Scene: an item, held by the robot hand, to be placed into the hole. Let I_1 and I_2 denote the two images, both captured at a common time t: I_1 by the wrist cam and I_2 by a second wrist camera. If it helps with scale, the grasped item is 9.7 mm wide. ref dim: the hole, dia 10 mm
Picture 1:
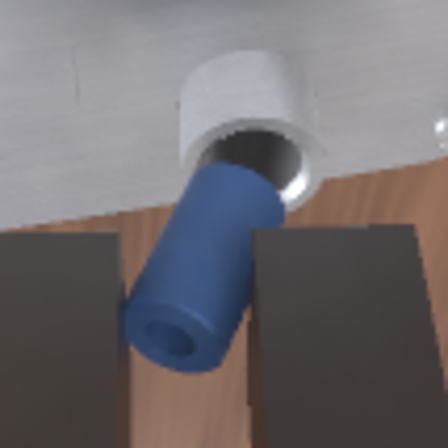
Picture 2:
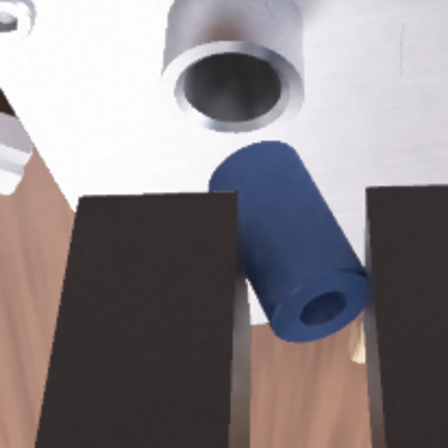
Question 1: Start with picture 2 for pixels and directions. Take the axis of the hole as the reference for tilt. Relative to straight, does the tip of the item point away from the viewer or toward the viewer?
away
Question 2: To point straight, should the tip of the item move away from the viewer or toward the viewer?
toward
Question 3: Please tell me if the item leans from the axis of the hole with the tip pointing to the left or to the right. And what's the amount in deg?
left, 22°
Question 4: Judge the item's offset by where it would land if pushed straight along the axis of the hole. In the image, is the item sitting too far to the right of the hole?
Yes
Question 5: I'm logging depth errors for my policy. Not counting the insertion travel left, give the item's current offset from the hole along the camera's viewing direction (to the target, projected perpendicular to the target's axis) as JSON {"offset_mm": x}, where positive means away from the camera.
{"offset_mm": 3.6}
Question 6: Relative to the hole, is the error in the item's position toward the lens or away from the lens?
Away from the lens
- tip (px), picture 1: (236, 202)
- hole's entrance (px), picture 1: (253, 171)
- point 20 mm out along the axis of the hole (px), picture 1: (265, 331)
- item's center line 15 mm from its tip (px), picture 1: (177, 323)
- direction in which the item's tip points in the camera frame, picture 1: [0.37, -0.63, 0.68]
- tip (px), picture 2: (254, 177)
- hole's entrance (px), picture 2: (232, 94)
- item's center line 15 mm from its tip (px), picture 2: (316, 293)
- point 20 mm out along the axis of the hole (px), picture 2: (225, 255)
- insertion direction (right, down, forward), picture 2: [-0.01, -0.70, 0.72]
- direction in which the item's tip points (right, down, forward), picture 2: [-0.39, -0.63, 0.67]
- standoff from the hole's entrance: 7.8 mm
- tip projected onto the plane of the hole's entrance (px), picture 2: (255, 119)
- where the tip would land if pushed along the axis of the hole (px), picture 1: (232, 144)
